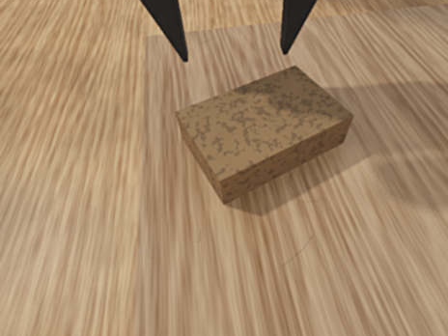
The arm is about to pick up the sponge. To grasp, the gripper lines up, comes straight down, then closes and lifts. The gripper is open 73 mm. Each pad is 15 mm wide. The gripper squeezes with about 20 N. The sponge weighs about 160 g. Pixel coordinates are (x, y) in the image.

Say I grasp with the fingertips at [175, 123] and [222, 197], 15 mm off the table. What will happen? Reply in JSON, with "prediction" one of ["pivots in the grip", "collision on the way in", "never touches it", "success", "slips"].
{"prediction": "success"}
